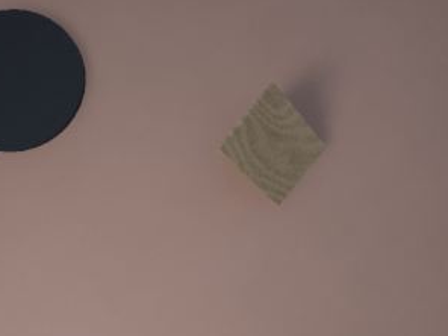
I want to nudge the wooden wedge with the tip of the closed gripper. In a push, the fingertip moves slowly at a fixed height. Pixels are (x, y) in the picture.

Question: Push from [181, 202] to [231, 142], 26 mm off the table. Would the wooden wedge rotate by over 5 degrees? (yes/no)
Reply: yes
